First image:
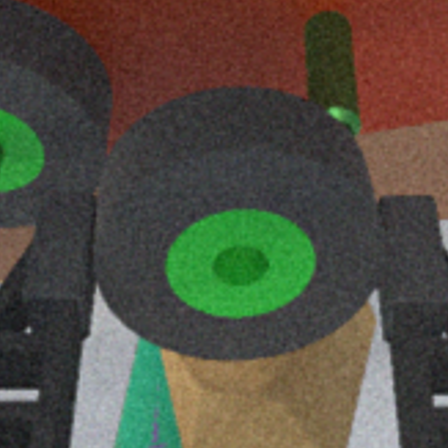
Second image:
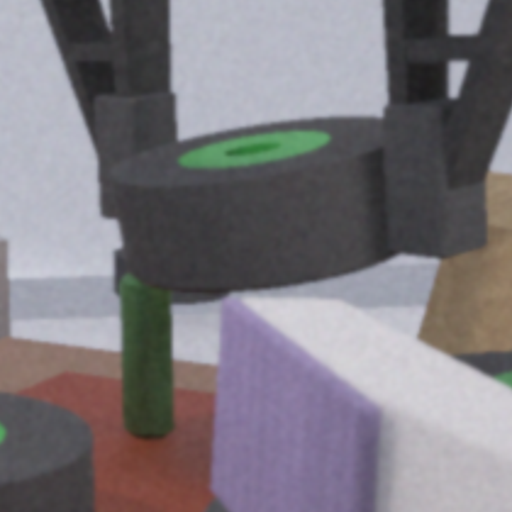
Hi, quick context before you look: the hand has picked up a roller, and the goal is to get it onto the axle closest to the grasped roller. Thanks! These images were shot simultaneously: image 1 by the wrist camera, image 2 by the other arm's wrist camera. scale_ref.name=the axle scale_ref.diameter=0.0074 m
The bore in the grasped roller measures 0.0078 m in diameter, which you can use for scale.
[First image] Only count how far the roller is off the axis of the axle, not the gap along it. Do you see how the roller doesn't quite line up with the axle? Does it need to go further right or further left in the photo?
It needs to go further right.

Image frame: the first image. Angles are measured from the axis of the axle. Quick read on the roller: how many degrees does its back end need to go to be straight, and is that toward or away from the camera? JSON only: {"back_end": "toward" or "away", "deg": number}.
{"back_end": "away", "deg": 9}

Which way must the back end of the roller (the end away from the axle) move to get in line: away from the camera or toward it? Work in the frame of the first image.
Away from the camera

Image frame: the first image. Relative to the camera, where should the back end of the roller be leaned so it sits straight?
Away from the camera

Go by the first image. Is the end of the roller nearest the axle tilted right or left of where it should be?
left

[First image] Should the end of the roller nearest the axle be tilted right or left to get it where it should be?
right

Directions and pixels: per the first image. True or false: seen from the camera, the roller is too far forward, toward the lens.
False
